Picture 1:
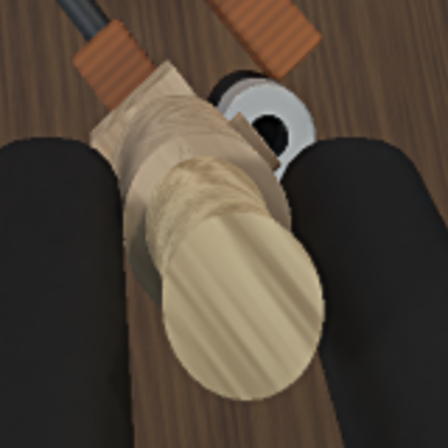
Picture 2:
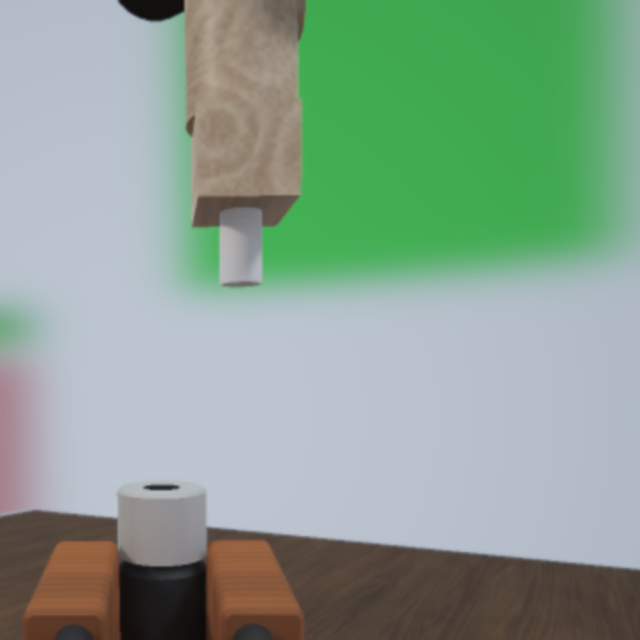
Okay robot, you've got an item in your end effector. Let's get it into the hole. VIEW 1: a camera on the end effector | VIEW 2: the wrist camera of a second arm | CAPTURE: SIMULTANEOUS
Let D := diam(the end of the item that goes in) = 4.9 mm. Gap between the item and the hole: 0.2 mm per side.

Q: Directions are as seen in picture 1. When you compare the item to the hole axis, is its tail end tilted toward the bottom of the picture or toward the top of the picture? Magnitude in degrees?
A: 0°
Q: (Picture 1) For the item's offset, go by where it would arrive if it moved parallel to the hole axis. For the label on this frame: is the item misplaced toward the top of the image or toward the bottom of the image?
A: Top
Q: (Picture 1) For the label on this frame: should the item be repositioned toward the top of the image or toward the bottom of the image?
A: Bottom
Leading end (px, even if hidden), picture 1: [167, 140]
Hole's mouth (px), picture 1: [268, 136]
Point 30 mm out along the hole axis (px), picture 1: [309, 176]
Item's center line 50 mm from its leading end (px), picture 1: [213, 241]
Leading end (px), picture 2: [241, 284]
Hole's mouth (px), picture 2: [161, 487]
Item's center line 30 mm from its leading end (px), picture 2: [240, 21]
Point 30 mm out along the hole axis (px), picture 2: [159, 270]
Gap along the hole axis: 26.3 mm
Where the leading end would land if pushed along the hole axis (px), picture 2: [241, 504]
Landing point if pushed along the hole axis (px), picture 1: [154, 111]
